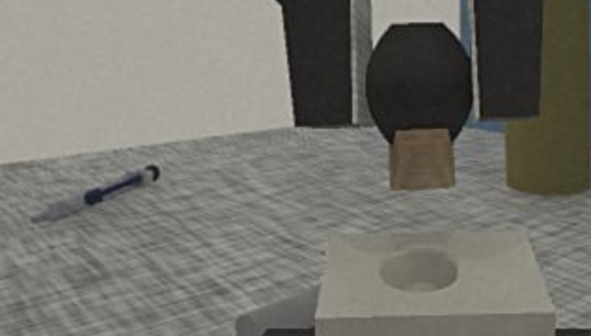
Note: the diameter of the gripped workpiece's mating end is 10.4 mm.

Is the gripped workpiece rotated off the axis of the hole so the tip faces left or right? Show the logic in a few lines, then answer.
Tip at (422, 187)
20 mm back along its center line: (417, 61)
If it were straight, that would be at (423, 64)
The difference has a component of 6.0 px left
At about 6.36 px/mm, that's 6.0 / 6.36 = 0.9 mm
Its rear end leans asin(0.9 / 20) = 3° that way, so its tip points right
Answer: right
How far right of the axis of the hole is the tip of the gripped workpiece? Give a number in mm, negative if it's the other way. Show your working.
Tip at (422, 187), hole at (419, 268)
Gap along the axis ≈ 11.3 mm
Pushed straight in, it lands at (422, 254)
Its miss has a component of 2.4 px right
Scale that way ≈ 6.37 px/mm
Offset = 2.4 / 6.37 = 0.4 mm
Answer: 0.4
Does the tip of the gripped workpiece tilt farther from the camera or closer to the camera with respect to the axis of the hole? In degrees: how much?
21° closer
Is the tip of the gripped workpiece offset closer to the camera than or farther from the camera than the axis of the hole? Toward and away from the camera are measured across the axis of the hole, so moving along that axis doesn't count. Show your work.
Tip at (422, 187), hole at (419, 268)
Gap along the axis ≈ 11.3 mm
Pushed straight in, it lands at (422, 254)
Its miss has a component of 14.2 px farther from the camera
Scale that way ≈ 3.35 px/mm
Offset = 14.2 / 3.35 = 4.2 mm
Answer: farther
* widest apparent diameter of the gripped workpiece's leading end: 63 px
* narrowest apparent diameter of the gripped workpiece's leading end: 4 px
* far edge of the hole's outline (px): (419, 249)
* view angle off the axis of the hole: 60°
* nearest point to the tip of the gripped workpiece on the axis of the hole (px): (420, 199)
